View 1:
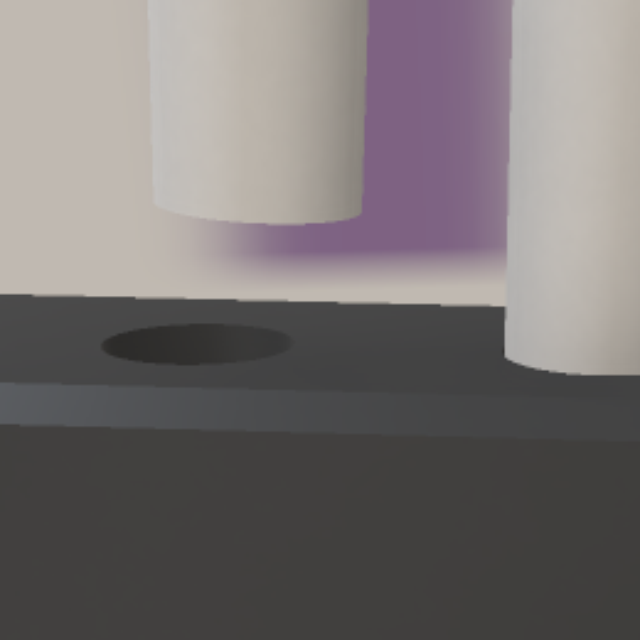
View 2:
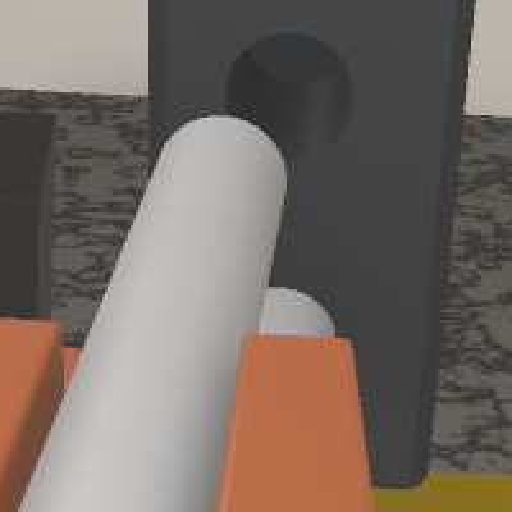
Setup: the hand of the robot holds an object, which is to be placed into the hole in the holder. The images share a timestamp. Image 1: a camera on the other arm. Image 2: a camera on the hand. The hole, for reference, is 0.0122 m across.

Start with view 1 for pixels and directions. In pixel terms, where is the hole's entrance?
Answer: [198, 343]
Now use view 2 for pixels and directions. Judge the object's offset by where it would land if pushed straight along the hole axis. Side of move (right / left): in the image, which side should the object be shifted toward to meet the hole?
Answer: Right
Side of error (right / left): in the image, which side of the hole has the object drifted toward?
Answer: Left
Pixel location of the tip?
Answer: [221, 178]
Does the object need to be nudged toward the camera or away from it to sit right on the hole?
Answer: Toward it
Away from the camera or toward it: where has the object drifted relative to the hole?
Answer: Away from it
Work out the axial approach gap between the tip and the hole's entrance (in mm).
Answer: 9.2 mm
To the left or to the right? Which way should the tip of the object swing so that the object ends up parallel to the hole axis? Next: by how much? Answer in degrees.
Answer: left, 1 degree
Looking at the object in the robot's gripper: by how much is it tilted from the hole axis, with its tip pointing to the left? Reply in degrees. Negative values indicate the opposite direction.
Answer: -1
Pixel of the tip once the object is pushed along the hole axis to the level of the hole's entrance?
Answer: [229, 148]
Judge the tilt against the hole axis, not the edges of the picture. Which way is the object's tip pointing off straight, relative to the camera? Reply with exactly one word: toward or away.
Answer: toward
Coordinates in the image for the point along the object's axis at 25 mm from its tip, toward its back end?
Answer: [186, 297]
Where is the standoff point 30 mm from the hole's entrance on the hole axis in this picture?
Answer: [271, 203]
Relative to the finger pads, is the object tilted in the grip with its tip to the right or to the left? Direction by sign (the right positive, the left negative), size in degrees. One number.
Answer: +1
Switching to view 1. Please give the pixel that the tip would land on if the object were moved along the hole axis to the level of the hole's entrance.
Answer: [265, 364]
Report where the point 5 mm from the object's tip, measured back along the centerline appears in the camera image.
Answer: [258, 112]
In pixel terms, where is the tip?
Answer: [258, 205]
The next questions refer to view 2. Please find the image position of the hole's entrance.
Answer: [288, 97]
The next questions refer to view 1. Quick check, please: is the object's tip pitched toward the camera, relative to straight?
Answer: No
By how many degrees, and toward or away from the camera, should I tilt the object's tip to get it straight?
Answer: 2 degrees, toward the camera.
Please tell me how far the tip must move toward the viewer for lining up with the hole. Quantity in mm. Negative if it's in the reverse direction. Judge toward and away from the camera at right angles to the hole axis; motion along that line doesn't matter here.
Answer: -6.4
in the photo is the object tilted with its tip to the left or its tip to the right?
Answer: left
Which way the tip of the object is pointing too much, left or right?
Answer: It points too much to the left.
